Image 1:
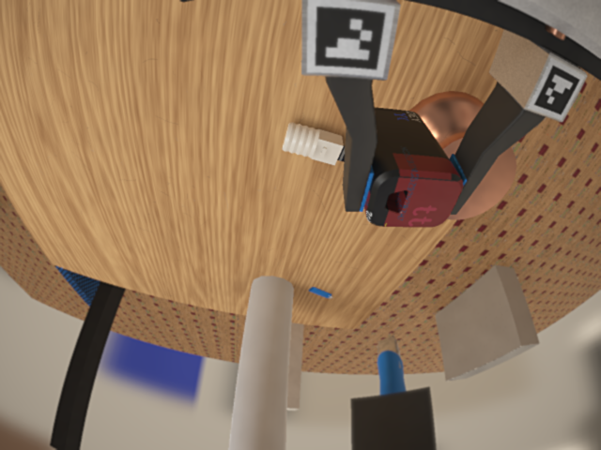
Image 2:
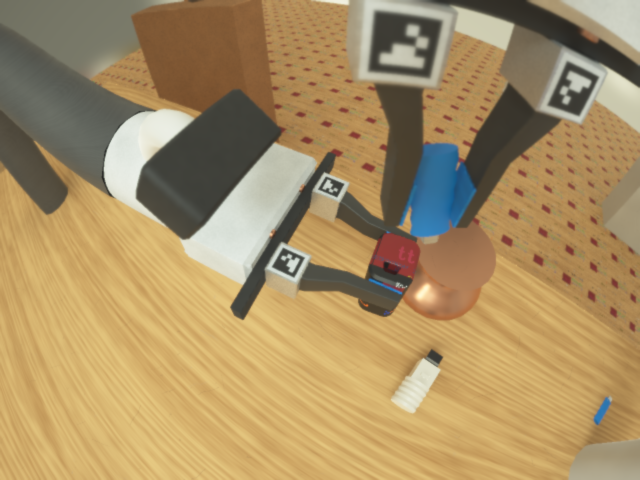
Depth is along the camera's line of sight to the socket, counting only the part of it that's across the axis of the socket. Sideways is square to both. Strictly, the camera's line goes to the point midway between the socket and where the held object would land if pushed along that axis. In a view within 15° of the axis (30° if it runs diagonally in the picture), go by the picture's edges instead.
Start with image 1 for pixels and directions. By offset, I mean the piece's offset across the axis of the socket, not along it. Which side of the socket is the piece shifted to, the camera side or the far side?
The far side, 5.1 mm.
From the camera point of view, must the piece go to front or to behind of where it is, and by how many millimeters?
To front, 5.1 mm
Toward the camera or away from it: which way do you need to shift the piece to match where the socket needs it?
Toward
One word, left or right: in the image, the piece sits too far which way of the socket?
left
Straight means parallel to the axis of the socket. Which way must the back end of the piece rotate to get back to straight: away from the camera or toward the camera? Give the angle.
Away from the camera, 15°
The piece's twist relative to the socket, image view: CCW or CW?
CCW
